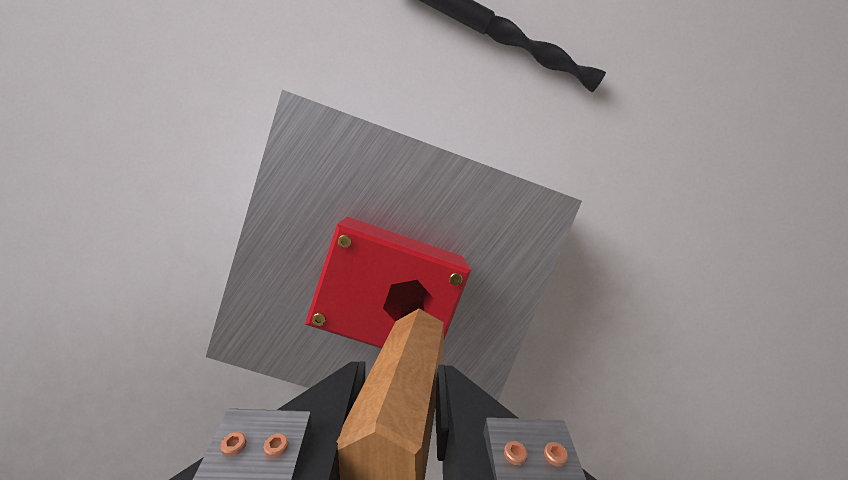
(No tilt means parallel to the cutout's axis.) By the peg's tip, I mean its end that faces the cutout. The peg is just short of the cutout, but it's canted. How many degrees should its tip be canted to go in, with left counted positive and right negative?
+9°
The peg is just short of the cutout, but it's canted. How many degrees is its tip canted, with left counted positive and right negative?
-9°
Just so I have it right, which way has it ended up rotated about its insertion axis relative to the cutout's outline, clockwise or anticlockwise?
Anticlockwise
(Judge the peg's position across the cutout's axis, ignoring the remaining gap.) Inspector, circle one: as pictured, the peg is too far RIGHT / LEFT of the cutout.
Right
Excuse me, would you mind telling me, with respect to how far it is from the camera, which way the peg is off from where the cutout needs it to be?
Too far from the camera
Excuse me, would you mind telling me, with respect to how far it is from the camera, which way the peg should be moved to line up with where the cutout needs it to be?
Nearer the camera
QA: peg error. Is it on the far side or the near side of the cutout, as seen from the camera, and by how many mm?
Far side, 5 mm
